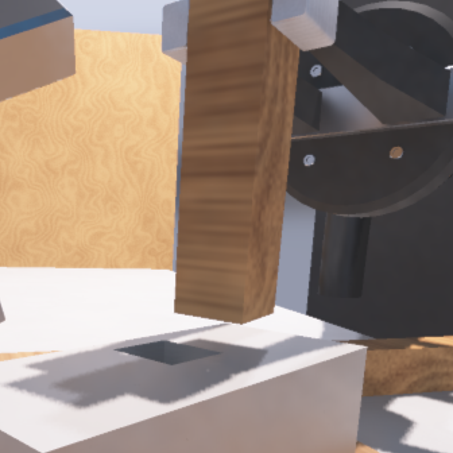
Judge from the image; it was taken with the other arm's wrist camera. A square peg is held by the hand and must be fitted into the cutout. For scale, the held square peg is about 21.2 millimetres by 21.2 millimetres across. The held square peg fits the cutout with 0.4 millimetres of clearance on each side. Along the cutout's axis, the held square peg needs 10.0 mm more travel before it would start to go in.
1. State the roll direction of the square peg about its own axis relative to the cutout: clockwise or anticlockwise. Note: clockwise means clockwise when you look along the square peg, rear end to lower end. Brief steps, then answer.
Across its lower end, its midline runs from (192, 308) to (258, 318)
Matched to the cutout, that would run from (195, 307) to (256, 319)
So it's rolled about 8° anticlockwise
Answer: Anticlockwise
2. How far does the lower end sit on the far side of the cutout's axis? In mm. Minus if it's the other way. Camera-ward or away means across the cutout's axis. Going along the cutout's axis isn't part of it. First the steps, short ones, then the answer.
Lower end at (224, 313), cutout at (167, 351)
Gap along the axis ≈ 10.0 mm
Pushed straight in, it lands at (222, 346)
Its miss has a component of 7.5 px further from the camera
Scale that way ≈ 0.75 px/mm
Offset = 7.5 / 0.75 = 10.0 mm
Answer: 10.0
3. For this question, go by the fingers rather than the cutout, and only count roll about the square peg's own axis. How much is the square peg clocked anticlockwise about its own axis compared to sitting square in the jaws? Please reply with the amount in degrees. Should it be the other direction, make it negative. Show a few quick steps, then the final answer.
Across its lower end, its midline runs from (192, 308) to (258, 318)
Square in the fingers, that would run from (192, 308) to (258, 318)
So it's rolled about 0°
Answer: 0
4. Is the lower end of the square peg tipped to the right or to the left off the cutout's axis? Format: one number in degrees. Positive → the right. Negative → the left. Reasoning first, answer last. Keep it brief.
Lower end at (224, 313)
50 mm back along its center line: (237, 130)
If it were straight, that would be at (235, 132)
The difference has a component of 1.7 px to the right
At about 3.79 px/mm, that's 1.7 / 3.79 = 0.4 mm
Its rear end leans asin(0.4 / 50) = 0° that way
Answer: 0
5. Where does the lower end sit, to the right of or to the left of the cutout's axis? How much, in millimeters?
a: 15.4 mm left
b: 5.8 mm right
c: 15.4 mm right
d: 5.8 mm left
c
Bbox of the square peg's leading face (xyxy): [173, 303, 274, 324]
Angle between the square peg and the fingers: 93°
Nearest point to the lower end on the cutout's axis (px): (169, 316)
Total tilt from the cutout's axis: 3°
